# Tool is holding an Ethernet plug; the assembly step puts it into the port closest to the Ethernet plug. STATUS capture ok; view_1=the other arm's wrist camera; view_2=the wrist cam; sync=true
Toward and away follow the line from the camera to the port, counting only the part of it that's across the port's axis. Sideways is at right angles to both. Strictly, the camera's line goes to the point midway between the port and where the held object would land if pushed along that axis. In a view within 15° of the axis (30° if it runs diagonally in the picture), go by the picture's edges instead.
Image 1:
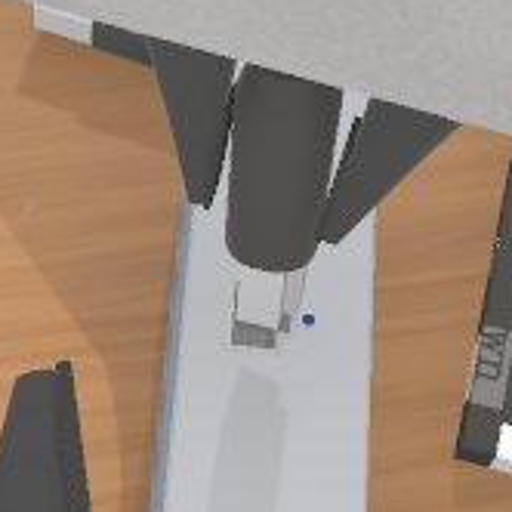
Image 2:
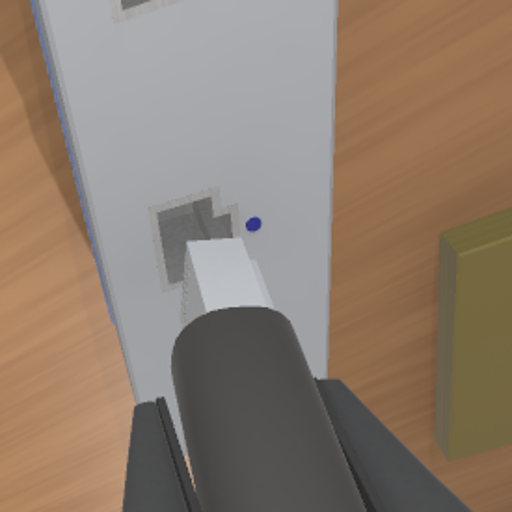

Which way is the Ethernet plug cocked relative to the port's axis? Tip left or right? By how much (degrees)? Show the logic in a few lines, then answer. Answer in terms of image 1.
Tip at (265, 296)
30 mm back along its center line: (280, 170)
If it were straight, that would be at (295, 181)
The difference has a component of 18.1 px left
At about 7.28 px/mm, that's 18.1 / 7.28 = 2.5 mm
Its back end leans asin(2.5 / 30) = 5° that way, so its tip points right
Final answer: Right, 5°
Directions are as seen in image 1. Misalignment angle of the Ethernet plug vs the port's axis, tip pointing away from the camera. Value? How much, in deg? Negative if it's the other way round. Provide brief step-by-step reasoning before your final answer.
Tip at (265, 296)
30 mm back along its center line: (280, 170)
If it were straight, that would be at (295, 181)
The difference has a component of 8.3 px away from the camera
At about 5.86 px/mm, that's 8.3 / 5.86 = 1.4 mm
Its back end leans asin(1.4 / 30) = 3° that way, so its tip points towards the camera
Final answer: -3
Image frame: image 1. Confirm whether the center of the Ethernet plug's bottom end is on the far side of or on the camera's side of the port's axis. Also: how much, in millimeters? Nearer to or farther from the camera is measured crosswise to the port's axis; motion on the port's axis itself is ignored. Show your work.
Image 1: tip at (265, 296), port at (255, 314)
Image 2: tip at (208, 278), port at (188, 242)
Let g be the gap along the axis, d the offset away from image 1's camera, and s the offset to the right in image 1
s ≈ 0.9 mm
In image 1 it looks 3.2 mm out along the axis: 0.53 g + 0.85 d = 3.2
In image 2 it looks 5.2 mm out along the axis: 0.61 g - 0.75 d + 0.27 s = 5.2
Solving: g = 7.2 mm, d = -0.7 mm
Final answer: Camera's side, 0.7 mm
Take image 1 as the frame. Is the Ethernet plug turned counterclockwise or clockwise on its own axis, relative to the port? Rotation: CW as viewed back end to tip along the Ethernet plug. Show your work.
Across its tip, its midline runs from (238, 289) to (293, 302)
Matched to the port, that would run from (237, 294) to (294, 297)
So it's rolled about 12° clockwise
Final answer: Clockwise
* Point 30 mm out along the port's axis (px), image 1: (282, 206)
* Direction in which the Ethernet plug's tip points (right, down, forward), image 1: [0.07, 0.51, 0.86]
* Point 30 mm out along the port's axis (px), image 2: (253, 399)
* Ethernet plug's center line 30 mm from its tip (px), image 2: (258, 445)
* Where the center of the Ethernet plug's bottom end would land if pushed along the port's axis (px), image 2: (195, 245)
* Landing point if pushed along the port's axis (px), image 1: (259, 319)
